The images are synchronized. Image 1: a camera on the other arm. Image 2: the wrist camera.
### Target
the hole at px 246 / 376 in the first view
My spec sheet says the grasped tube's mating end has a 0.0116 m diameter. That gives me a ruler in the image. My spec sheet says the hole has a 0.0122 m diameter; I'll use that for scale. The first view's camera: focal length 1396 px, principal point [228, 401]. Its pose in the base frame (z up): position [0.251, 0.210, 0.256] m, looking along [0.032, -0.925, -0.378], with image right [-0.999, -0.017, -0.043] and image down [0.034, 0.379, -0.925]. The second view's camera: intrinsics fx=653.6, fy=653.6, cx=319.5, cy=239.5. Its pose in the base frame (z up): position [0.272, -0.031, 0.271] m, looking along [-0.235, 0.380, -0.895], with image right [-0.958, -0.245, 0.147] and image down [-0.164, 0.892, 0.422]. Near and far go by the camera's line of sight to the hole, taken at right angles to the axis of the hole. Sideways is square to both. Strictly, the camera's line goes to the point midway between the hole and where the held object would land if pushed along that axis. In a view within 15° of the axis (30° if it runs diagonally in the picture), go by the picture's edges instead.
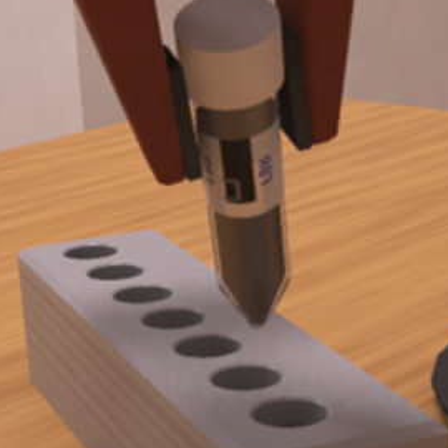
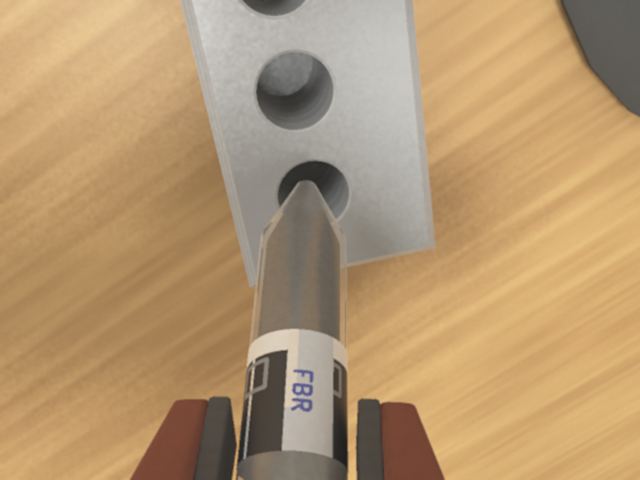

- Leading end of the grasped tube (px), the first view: [258, 323]
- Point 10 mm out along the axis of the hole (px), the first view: [243, 320]
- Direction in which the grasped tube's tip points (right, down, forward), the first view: [0.09, 0.65, 0.75]
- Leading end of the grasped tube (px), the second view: [306, 187]
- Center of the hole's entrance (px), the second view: [295, 92]
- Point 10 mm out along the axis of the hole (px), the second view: [303, 108]
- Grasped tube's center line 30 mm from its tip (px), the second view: [297, 373]
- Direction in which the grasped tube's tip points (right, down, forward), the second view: [0.02, -0.77, 0.64]
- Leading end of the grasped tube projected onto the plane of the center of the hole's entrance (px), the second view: [295, 159]
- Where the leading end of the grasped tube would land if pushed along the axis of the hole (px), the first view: [261, 399]
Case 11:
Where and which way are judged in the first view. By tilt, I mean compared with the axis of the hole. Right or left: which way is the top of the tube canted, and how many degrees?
Left, 3 degrees
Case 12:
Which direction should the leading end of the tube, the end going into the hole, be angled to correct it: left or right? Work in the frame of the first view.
left
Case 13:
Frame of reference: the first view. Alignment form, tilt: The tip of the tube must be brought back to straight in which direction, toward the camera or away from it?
The tip must be brought back 27° toward the camera.
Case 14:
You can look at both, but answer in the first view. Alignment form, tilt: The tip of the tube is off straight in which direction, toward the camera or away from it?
The tip is off straight by 27° away from the camera.
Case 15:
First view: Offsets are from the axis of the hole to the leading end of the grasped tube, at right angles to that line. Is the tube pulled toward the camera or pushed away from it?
pulled
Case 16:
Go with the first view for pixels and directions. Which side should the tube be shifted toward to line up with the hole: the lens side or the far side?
the far side
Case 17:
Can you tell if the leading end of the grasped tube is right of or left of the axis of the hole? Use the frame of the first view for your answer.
Right
